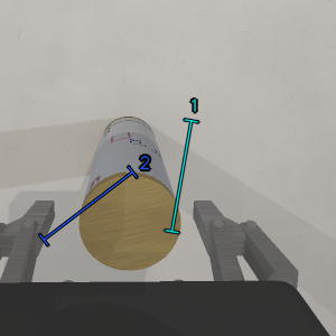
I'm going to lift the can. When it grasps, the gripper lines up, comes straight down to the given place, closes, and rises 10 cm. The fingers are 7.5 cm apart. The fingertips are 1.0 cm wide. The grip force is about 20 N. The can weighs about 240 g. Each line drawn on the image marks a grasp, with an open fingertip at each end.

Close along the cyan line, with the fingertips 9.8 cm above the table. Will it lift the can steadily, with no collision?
No
